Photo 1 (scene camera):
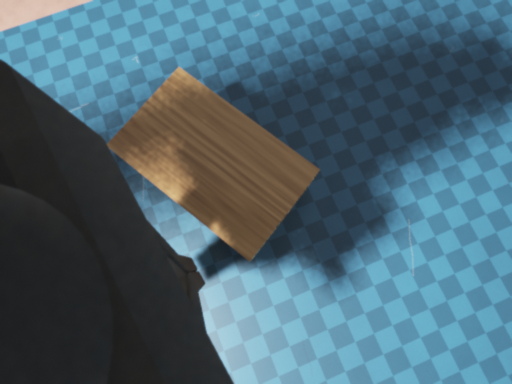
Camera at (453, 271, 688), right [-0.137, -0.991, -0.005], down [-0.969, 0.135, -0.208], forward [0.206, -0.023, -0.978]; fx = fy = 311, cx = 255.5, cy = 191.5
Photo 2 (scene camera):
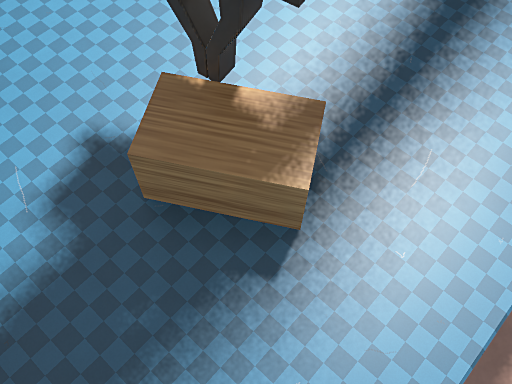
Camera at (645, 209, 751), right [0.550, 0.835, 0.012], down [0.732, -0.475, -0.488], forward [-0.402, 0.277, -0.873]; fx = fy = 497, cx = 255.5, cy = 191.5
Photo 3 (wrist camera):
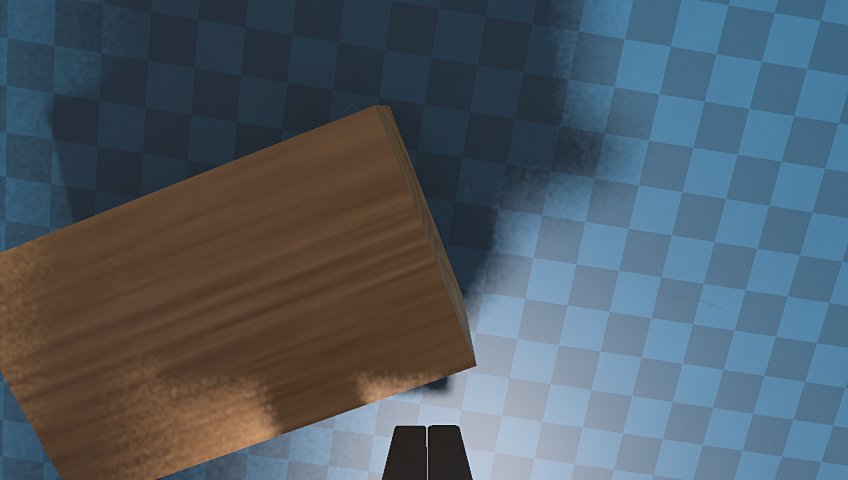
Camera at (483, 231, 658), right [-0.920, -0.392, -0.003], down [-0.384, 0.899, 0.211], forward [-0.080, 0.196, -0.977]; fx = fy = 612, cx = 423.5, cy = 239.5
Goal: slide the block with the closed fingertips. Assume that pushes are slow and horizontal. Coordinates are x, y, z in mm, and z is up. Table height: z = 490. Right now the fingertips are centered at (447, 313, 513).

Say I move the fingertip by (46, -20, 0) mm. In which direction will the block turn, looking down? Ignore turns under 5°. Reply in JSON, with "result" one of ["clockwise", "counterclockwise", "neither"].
{"result": "neither"}

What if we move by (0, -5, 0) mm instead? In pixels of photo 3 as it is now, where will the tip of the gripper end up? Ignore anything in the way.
(434, 442)
